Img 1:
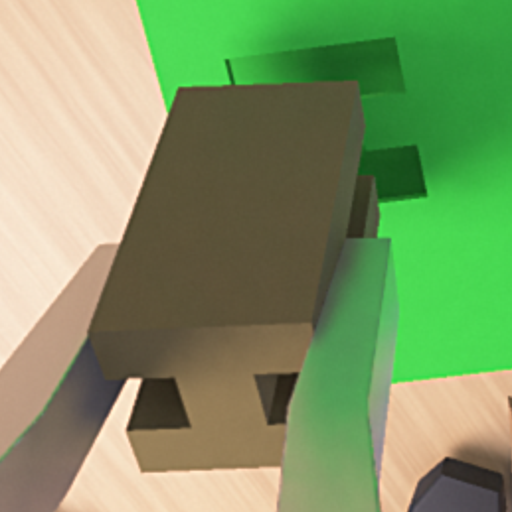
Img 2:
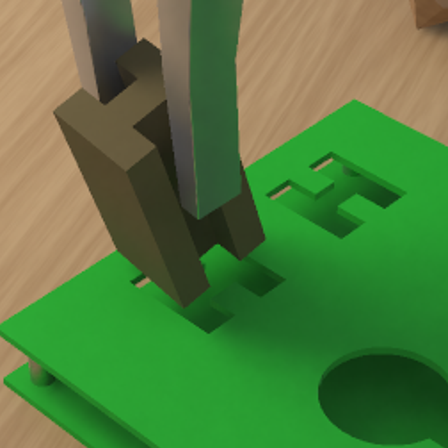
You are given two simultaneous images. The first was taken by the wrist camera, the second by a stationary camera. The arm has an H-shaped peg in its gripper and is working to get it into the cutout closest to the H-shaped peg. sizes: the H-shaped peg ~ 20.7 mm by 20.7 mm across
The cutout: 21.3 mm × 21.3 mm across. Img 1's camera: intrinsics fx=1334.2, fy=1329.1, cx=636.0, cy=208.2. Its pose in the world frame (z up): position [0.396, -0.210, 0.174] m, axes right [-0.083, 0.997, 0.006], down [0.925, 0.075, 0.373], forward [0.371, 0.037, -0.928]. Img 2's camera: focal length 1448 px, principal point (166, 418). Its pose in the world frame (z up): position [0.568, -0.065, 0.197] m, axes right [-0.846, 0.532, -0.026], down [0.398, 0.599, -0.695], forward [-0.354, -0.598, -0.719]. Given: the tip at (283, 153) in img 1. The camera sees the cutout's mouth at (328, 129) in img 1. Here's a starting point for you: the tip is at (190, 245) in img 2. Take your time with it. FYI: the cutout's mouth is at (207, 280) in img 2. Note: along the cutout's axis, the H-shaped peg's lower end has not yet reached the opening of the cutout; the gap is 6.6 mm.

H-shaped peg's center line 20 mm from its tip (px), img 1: (256, 264)
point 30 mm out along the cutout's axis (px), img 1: (268, 220)
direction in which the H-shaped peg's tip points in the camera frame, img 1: [-0.05, -0.64, 0.76]
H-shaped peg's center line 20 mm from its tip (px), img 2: (164, 178)
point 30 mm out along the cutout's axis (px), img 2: (207, 151)
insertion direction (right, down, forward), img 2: [0.03, 0.69, 0.72]
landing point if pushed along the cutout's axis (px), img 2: (191, 271)
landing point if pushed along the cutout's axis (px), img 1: (296, 136)
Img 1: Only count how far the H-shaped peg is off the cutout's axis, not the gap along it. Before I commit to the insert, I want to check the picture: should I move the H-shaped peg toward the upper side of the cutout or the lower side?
Move it toward the upper side in the picture.
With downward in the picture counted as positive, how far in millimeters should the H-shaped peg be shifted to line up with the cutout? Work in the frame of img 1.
-0.9 mm
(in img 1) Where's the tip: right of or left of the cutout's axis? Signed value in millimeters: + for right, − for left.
-4.1
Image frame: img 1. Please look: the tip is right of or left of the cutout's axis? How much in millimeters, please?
4.1 mm left
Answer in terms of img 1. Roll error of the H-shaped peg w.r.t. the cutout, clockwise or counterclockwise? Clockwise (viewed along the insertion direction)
clockwise
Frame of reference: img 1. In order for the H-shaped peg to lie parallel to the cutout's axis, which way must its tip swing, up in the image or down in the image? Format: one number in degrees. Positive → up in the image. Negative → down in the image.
-18
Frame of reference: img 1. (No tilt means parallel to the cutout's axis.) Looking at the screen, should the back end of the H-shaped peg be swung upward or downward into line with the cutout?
upward
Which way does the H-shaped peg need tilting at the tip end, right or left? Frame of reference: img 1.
Right
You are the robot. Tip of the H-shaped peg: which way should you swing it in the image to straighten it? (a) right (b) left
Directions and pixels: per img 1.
a
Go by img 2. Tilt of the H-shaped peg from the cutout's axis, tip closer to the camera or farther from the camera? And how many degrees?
13° farther
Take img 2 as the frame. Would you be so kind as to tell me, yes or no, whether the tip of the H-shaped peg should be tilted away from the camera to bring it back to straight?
No
